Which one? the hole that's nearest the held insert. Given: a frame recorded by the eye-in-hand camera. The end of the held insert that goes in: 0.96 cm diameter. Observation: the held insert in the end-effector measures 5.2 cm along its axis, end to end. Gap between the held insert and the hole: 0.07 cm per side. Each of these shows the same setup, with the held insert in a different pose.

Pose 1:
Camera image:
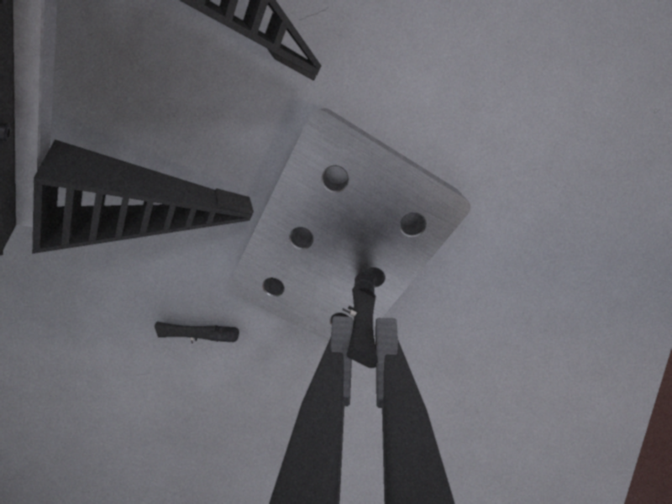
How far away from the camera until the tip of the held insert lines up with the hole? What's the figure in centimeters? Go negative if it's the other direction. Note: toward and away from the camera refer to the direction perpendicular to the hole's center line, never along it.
0.1

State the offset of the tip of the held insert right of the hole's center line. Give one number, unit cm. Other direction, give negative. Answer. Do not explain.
-0.4

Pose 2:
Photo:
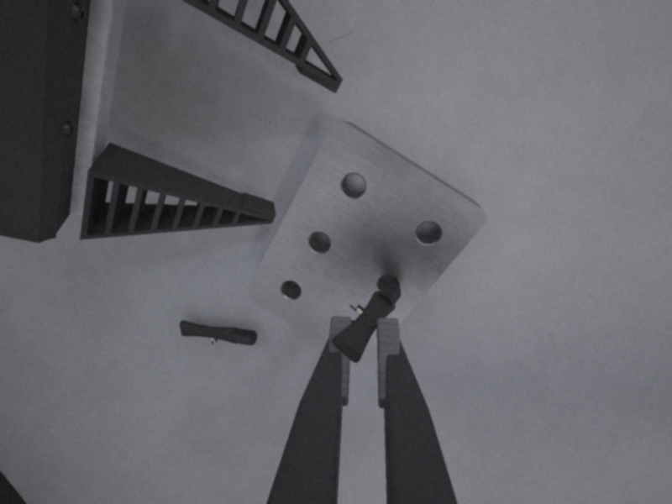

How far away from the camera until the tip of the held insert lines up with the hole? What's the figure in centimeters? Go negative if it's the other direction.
0.0

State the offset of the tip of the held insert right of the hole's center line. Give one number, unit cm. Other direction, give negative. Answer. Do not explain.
0.2

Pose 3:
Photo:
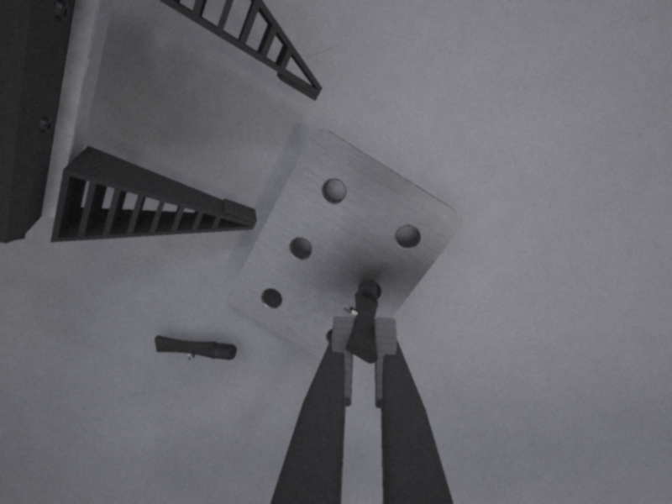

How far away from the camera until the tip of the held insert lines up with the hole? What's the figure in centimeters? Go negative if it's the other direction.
0.2

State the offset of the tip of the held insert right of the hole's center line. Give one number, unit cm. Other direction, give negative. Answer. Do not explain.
-0.1

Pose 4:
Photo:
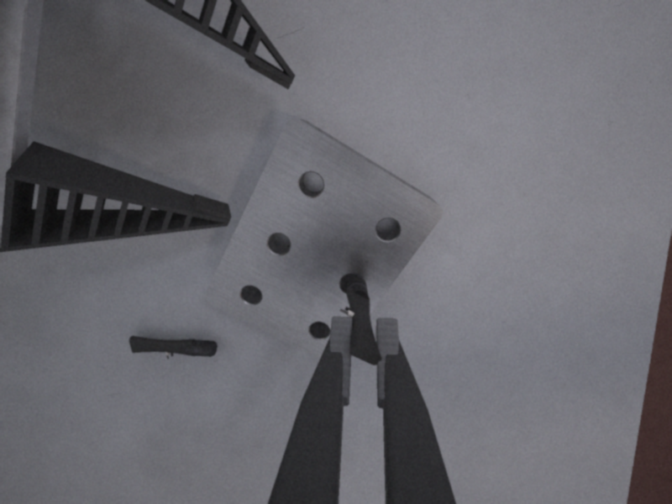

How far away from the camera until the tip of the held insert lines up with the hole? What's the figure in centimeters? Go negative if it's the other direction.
0.1

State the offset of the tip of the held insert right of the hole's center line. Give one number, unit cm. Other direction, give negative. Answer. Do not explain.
0.3

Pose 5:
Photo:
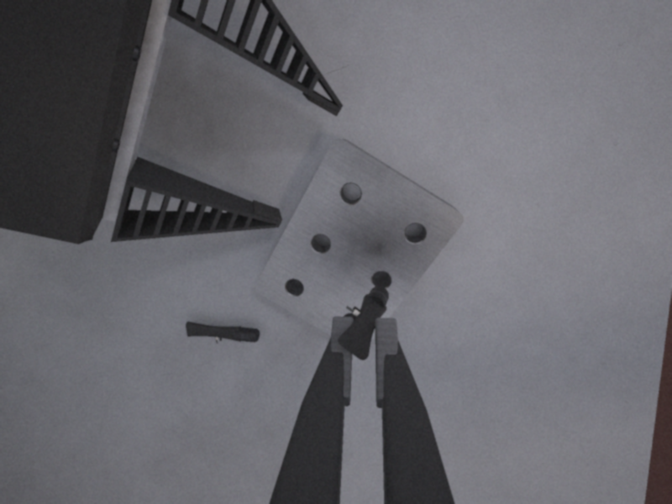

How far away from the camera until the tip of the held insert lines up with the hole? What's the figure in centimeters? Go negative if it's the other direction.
0.4

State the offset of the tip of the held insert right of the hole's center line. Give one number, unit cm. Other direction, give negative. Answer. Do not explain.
-0.1

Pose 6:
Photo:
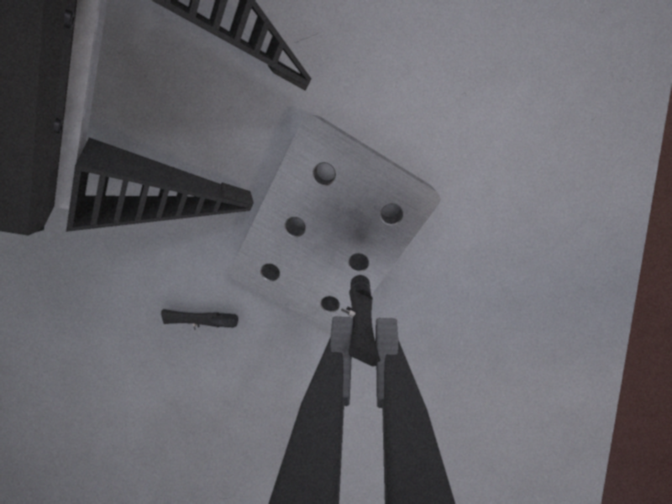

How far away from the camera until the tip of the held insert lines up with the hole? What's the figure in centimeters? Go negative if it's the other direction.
0.1

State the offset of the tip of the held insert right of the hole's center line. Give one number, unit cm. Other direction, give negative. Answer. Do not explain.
0.1
